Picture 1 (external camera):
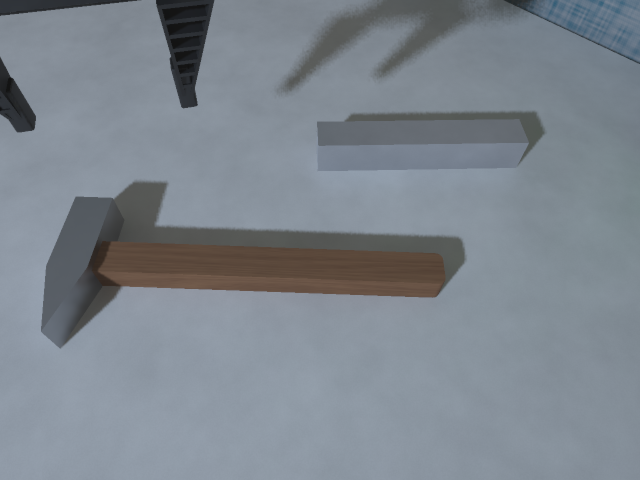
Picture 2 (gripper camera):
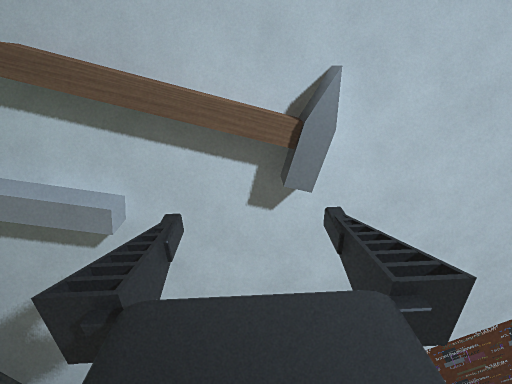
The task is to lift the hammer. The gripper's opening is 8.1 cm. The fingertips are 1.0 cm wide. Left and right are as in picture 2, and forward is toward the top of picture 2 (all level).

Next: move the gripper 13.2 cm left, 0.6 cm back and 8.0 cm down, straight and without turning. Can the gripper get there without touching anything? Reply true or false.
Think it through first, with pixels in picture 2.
Path of the gripper's tip: (253, 219) to (97, 178)
Height above the table: 12.5 cm to 4.4 cm
Nothing is in the way.
Answer: true

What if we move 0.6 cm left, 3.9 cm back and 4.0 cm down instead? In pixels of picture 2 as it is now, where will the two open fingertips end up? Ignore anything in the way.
(193, 237) and (297, 233)

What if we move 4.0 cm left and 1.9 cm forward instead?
(104, 194) and (254, 187)
